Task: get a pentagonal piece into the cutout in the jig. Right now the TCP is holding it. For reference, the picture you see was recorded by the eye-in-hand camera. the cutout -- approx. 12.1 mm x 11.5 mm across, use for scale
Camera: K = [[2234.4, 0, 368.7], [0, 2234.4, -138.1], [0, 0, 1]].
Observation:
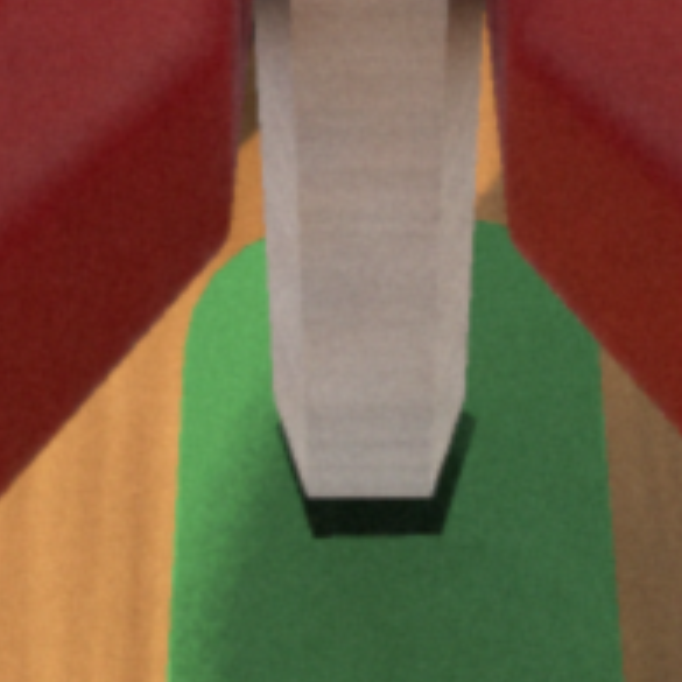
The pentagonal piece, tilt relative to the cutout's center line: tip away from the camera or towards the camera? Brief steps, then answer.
If it were straight, the pentagonal piece would be seen about 25° from end-on
It's seen about 33° from end-on
Its tail end leans 33 - 25 = 8° away from the camera, so its tip points towards the camera
=> Towards

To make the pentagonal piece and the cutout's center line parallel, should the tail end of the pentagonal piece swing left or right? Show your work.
Tip at [369, 424]
30 mm back along its center line: [369, 66]
If it were straight, that would be at [335, 141]
The difference has a component of 42.3 px right
At about 21.79 px/mm, that's 42.3 / 21.79 = 1.9 mm
Its tail end leans asin(1.9 / 30) = 4° that way, so its tip points left
=> Left

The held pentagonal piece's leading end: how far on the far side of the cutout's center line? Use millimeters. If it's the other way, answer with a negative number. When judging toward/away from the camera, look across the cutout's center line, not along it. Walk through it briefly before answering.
Tip at [369, 424], cutout at [376, 452]
Gap along the axis ≈ 8.2 mm
Pushed straight in, it lands at [376, 484]
Its miss has a component of 31.5 px towards the camera
Scale that way ≈ 16.11 px/mm
Offset = 31.5 / 16.11 = 2.0 mm
=> -2.0

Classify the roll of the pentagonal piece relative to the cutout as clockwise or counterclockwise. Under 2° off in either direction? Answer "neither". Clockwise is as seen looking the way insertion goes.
neither

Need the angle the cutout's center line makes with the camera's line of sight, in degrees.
24°

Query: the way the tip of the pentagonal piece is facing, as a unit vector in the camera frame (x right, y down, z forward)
[0.00, 0.73, 0.69]
